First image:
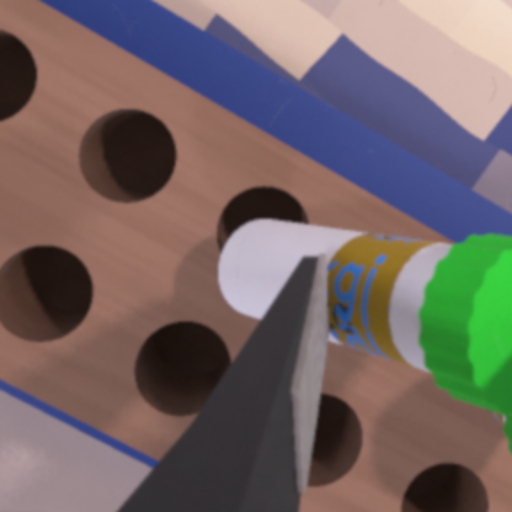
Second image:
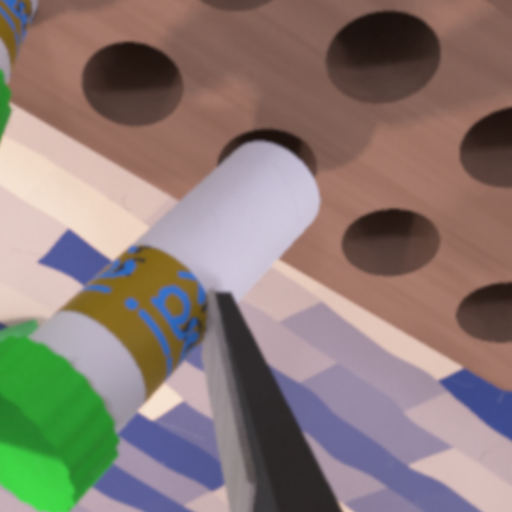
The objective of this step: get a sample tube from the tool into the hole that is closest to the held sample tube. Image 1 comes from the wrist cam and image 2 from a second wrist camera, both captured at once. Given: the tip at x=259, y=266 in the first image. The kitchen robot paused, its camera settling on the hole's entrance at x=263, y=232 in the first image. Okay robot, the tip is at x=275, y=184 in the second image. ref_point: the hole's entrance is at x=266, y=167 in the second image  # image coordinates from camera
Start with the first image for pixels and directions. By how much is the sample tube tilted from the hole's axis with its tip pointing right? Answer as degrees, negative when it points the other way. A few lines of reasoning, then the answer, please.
Tip at x=259, y=266
50 mm back along its center line: x=423, y=303
If it were straight, that would be at x=258, y=317
The difference has a component of 168.7 px right
At about 6.73 px/mm, that's 168.7 / 6.73 = 25.1 mm
Its tail end leans asin(25.1 / 50) = 30° that way, so its tip points left
Answer: -30

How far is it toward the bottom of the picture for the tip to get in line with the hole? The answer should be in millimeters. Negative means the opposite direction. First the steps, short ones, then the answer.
Tip at x=259, y=266, hole at x=263, y=232
Gap along the axis ≈ 11.3 mm
Pushed straight in, it lands at x=259, y=259
Its miss has a component of 26.9 px toward the bottom of the picture
Scale that way ≈ 4.77 px/mm
Offset = 26.9 / 4.77 = 5.6 mm
Answer: -5.6

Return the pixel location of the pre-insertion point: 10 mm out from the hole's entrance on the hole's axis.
x=263, y=237

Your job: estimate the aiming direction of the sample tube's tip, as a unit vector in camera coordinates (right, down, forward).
[-0.65, 0.03, 0.76]

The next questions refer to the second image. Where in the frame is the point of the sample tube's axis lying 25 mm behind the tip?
x=200, y=258

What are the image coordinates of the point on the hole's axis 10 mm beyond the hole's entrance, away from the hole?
x=266, y=201

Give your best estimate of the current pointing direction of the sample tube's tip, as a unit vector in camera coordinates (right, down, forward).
[0.63, -0.49, 0.60]

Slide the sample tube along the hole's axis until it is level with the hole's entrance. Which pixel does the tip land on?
x=275, y=146
